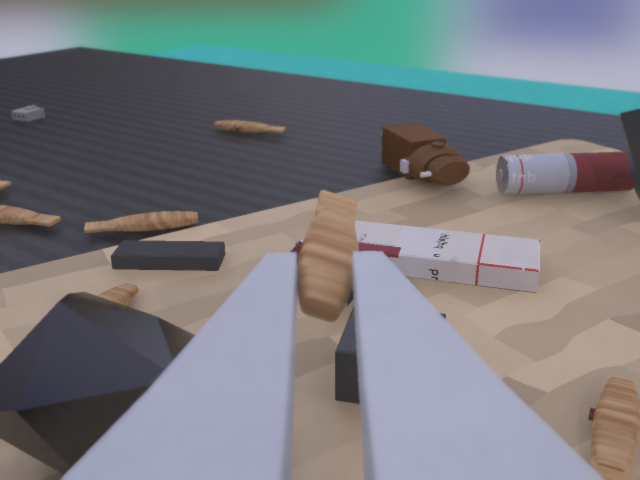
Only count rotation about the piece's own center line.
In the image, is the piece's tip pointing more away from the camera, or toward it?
away
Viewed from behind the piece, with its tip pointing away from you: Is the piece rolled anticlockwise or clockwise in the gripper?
clockwise
